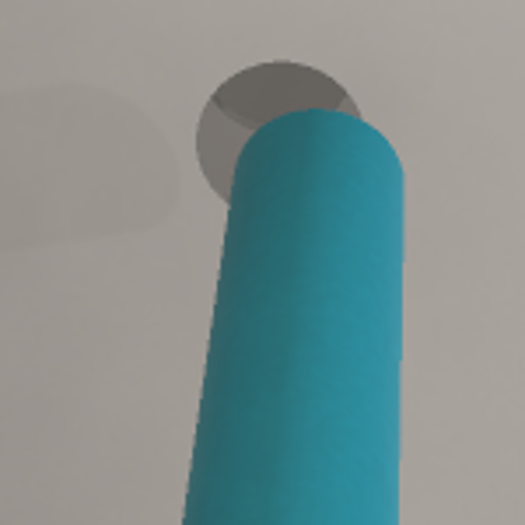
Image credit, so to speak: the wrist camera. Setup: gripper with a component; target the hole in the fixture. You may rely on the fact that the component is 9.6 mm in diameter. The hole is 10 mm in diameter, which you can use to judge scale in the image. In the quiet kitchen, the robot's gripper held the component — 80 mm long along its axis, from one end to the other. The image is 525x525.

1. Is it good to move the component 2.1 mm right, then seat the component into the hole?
No. That move goes the wrong way. Swing the component's rear end 4 degrees right and 9 degrees closer to the camera, pivoting on its tip. Shift the component 2.1 mm left. Then guide it straight in.
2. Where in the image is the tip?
(318, 184)
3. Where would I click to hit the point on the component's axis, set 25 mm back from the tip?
(296, 458)
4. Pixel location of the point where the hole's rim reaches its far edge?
(284, 220)
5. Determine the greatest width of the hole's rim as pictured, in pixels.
169 px
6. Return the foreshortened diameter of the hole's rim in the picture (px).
158 px
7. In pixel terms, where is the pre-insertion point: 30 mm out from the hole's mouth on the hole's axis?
(287, 364)
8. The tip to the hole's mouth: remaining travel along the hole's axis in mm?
6.8 mm
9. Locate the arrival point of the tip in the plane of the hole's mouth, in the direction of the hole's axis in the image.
(315, 142)
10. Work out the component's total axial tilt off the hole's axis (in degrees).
10 degrees
